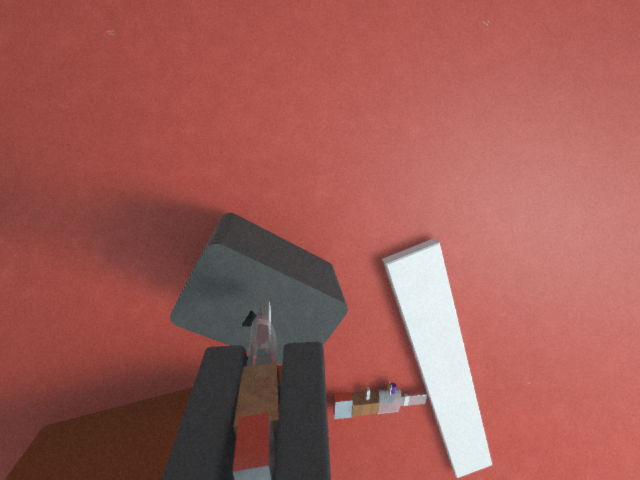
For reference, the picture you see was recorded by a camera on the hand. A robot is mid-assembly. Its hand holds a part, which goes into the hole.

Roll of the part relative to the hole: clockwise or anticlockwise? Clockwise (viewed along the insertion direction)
anticlockwise
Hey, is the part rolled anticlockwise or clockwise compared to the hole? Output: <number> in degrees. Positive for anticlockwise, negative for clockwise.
35.7
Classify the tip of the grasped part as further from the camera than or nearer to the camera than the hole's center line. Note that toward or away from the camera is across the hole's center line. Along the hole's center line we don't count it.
nearer
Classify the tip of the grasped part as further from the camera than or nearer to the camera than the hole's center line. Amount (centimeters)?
1.18 cm nearer
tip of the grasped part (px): x=265, y=306
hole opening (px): x=250, y=320
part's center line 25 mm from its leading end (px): x=262, y=363
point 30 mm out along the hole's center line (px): x=241, y=387
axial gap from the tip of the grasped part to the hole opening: 0.81 cm
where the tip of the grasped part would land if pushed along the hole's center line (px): x=266, y=293
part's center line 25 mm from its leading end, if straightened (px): x=262, y=363
